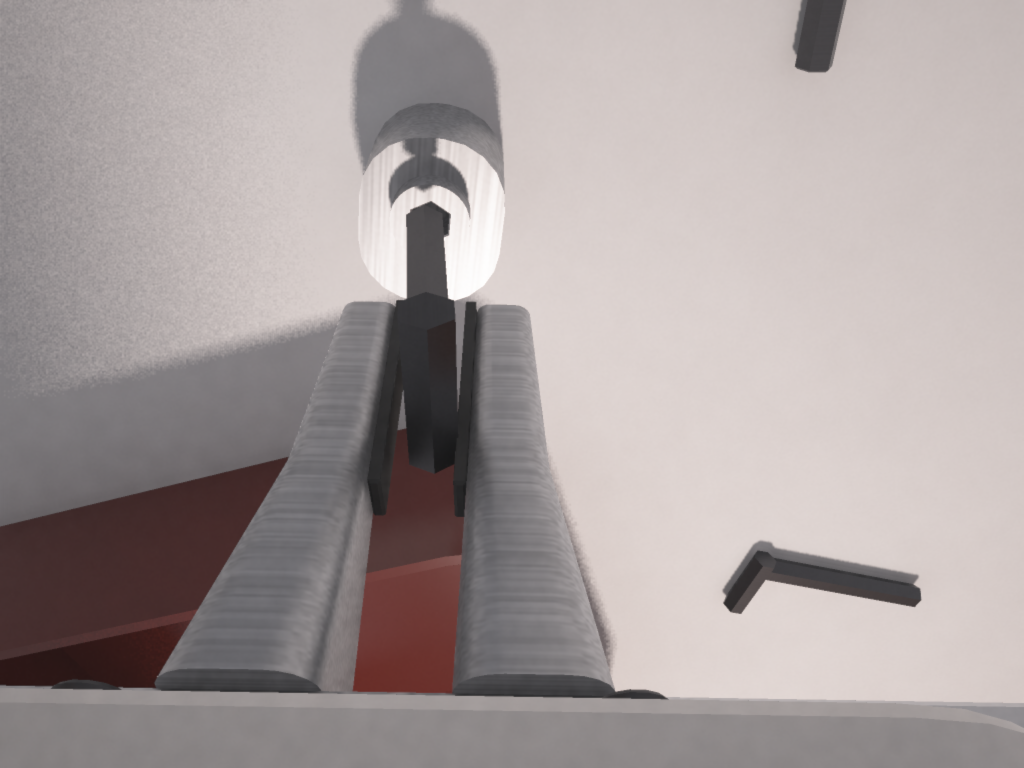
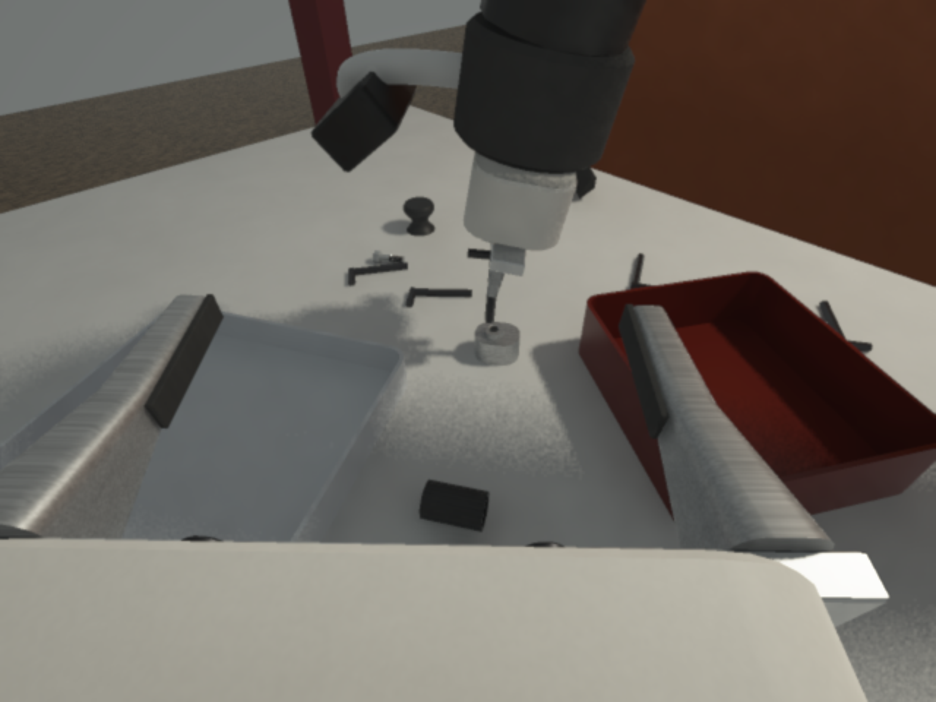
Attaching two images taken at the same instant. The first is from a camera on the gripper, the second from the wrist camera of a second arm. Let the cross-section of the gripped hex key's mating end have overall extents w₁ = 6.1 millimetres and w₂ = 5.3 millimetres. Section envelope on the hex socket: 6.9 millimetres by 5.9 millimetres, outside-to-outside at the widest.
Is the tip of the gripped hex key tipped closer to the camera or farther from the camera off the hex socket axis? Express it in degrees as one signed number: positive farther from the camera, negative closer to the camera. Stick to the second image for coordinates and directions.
-5

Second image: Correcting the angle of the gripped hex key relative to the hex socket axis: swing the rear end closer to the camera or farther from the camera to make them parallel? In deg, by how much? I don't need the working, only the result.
Closer, 5°

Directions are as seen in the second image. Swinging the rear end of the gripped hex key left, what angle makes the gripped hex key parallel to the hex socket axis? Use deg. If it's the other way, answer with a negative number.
+4

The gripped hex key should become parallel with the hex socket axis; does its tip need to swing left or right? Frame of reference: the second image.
Right

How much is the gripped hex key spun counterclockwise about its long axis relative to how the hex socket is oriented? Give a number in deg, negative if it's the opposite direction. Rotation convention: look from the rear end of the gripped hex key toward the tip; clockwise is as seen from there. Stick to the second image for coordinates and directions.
+6
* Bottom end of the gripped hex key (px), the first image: [424, 221]
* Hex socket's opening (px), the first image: [429, 222]
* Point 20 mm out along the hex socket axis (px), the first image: [420, 286]
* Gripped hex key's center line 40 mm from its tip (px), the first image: [431, 399]
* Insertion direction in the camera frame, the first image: [-0.02, -0.60, 0.80]
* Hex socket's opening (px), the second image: [493, 328]
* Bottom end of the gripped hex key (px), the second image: [489, 321]
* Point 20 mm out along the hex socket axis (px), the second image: [494, 303]
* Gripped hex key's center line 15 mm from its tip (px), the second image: [491, 300]
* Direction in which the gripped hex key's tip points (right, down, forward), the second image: [-0.05, 0.79, 0.61]
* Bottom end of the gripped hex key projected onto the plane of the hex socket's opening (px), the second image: [489, 328]
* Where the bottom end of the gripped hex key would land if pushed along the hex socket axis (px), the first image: [427, 205]
